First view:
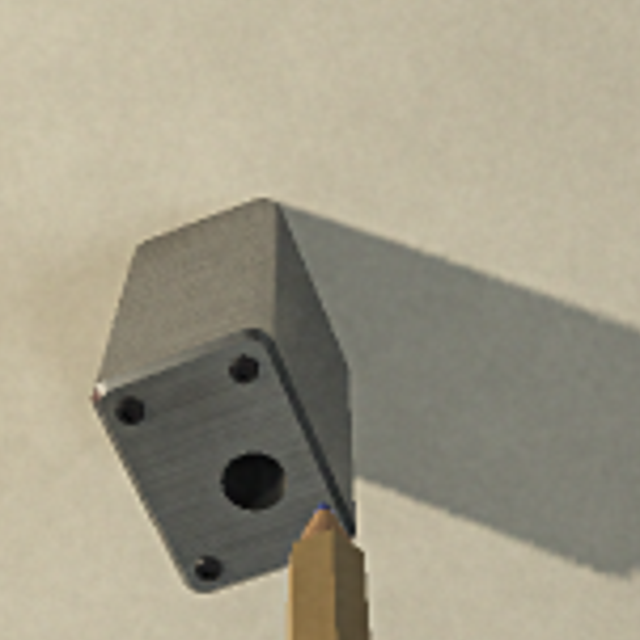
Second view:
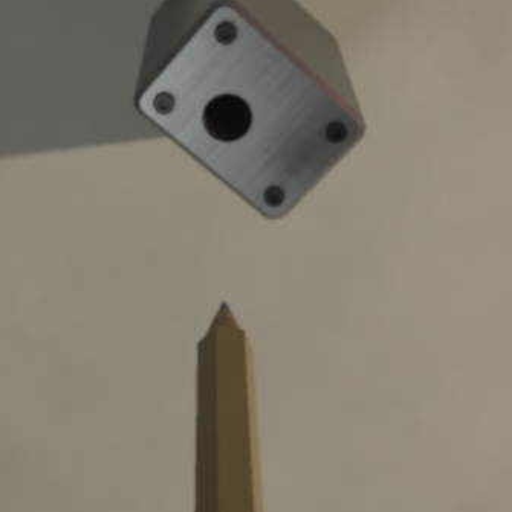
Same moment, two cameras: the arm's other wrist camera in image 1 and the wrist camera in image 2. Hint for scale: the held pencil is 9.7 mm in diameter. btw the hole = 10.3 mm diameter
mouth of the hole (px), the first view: (254, 482)
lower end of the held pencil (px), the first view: (323, 505)
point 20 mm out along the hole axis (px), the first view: (250, 547)
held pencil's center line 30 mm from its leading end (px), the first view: (327, 630)
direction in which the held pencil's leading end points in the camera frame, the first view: [0.00, -0.51, 0.86]
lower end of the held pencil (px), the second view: (224, 303)
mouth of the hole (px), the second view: (227, 118)
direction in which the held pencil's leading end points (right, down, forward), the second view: [-0.01, -0.54, 0.84]
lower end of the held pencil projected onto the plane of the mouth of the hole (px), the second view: (223, 215)
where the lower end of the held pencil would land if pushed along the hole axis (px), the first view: (322, 373)
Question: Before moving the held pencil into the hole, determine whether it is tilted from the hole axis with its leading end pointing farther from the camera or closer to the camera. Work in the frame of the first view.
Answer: farther
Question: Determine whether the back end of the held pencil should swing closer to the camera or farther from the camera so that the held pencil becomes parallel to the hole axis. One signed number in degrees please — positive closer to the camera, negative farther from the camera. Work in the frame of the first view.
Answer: -2
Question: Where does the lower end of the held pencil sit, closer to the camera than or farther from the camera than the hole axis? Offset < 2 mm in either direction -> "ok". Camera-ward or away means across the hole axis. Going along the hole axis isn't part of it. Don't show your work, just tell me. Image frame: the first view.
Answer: closer
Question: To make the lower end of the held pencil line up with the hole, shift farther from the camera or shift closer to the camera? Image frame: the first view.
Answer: farther
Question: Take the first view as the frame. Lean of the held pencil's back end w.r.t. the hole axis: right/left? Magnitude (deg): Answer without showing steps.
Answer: 0°
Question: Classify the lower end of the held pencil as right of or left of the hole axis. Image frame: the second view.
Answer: left
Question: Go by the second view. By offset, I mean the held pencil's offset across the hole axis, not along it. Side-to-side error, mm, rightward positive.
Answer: -1.2 mm
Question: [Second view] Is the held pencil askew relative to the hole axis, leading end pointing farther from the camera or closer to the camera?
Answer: closer
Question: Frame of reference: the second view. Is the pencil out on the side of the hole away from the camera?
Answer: Yes
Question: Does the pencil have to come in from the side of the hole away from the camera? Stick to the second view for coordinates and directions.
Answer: Yes
